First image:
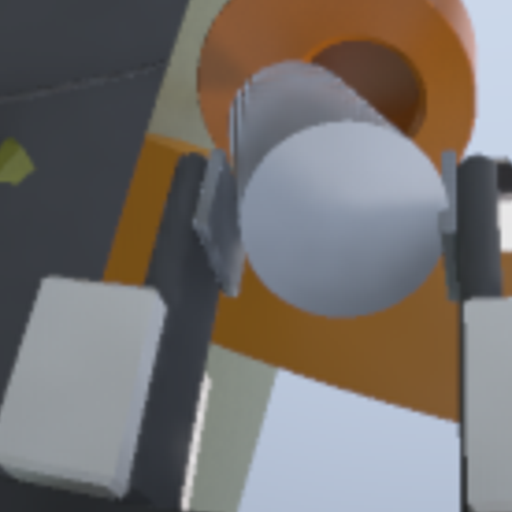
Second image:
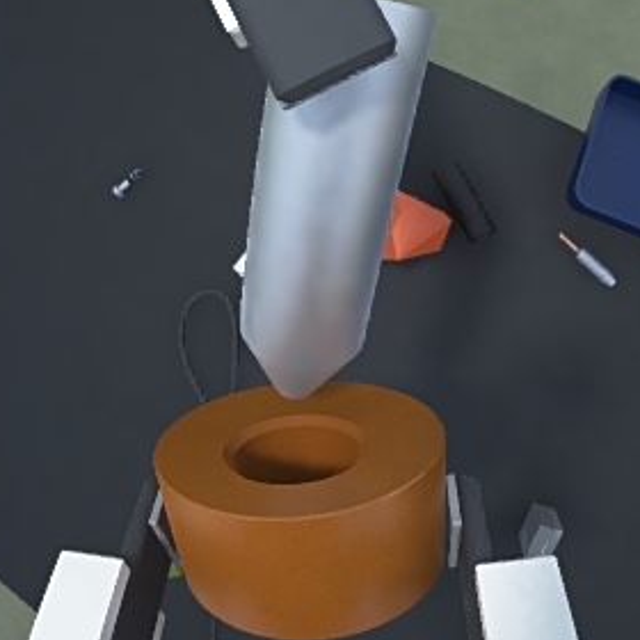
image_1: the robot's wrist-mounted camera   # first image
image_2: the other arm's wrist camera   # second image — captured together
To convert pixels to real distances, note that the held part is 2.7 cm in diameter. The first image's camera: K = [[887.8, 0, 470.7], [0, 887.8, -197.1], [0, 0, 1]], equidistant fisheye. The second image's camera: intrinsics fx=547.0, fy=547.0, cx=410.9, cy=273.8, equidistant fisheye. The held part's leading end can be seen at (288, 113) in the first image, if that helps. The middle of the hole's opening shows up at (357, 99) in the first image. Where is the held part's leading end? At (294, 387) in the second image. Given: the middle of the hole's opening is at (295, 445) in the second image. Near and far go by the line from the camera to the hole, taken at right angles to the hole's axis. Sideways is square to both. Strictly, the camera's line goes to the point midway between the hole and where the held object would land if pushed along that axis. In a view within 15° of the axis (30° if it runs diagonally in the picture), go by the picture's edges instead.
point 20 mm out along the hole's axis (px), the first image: (346, 136)
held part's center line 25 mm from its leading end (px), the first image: (299, 135)
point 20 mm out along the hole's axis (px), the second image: (285, 357)
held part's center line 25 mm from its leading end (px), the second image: (307, 294)
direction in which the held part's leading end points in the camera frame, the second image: [-0.22, 0.88, 0.43]
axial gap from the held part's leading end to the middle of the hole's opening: 7.6 mm
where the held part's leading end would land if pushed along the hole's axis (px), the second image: (297, 417)
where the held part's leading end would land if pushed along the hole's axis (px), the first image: (294, 100)
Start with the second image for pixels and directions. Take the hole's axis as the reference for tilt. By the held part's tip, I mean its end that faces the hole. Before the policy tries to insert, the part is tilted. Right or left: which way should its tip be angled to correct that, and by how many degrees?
Right, 10 degrees
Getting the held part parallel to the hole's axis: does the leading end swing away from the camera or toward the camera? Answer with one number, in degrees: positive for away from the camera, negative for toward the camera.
-19
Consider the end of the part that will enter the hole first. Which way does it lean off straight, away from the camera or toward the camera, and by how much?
Away from the camera, 19°
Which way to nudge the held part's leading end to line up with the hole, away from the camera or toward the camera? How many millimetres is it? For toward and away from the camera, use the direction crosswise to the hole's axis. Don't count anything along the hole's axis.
14.5 mm toward
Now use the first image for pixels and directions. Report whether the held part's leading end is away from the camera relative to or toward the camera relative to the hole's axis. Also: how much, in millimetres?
6.4 mm away
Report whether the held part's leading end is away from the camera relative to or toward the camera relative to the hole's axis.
away
